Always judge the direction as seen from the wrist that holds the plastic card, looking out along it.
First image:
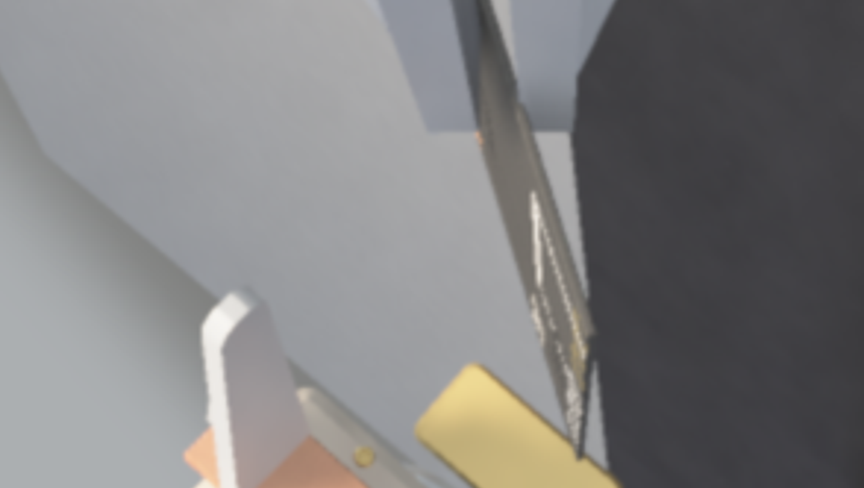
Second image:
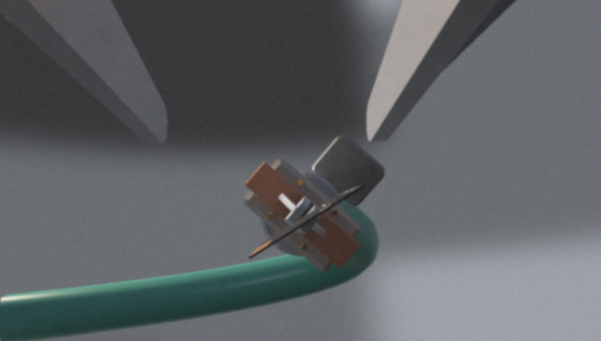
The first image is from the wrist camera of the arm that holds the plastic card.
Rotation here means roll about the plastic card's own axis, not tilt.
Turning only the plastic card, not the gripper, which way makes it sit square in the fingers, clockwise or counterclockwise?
clockwise

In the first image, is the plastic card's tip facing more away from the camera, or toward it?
away
